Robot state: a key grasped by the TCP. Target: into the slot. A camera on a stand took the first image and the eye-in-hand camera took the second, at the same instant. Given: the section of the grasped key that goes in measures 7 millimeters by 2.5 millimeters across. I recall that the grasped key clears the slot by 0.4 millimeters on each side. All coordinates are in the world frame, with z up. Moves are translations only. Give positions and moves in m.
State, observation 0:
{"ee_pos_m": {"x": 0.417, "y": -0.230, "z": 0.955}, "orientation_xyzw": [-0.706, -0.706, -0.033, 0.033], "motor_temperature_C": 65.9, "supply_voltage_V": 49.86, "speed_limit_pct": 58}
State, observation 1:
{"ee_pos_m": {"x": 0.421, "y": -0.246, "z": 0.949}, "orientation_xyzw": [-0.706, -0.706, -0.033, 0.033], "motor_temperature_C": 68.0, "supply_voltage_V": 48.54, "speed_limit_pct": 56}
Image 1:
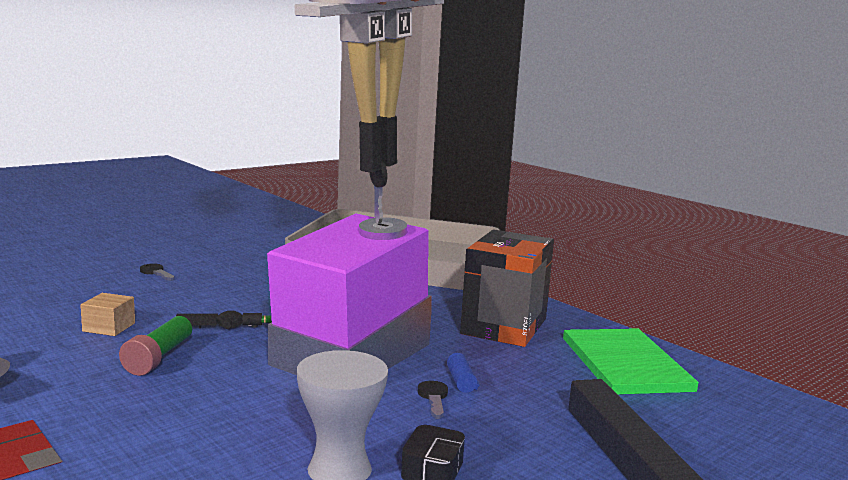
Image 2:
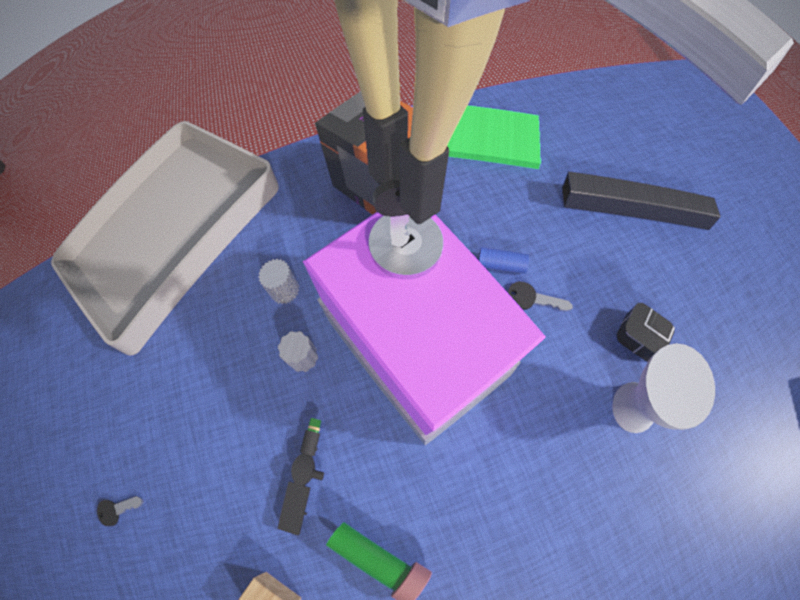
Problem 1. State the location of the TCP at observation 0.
{"x": 0.417, "y": -0.230, "z": 0.955}

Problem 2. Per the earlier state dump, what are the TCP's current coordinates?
{"x": 0.421, "y": -0.246, "z": 0.949}

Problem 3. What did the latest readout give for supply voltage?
48.54 V
